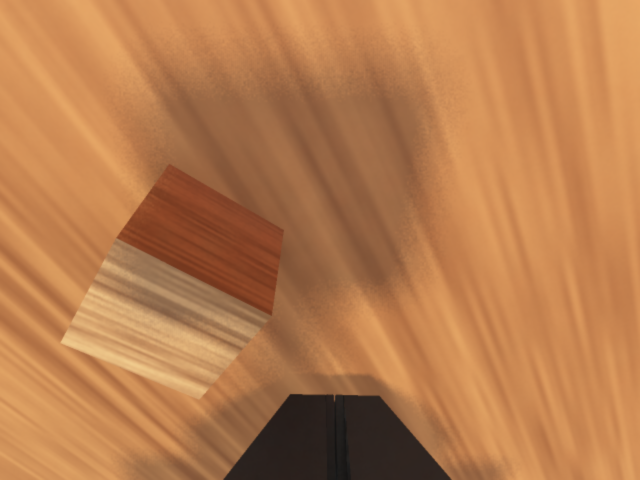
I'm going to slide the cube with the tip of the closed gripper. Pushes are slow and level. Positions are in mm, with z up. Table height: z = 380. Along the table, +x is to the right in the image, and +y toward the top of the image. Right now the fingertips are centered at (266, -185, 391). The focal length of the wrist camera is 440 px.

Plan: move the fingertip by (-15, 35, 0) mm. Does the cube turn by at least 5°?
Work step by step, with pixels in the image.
The push goes from (334, 402) to (250, 268).
In the image, it goes mostly up.
The center of mass is at (184, 280). Projected to the push's height, it's at (185, 276).
The push's line passes right of the center of mass.
Pushing up, right of the center of mass, turns it counterclockwise.
Answer: Yes.
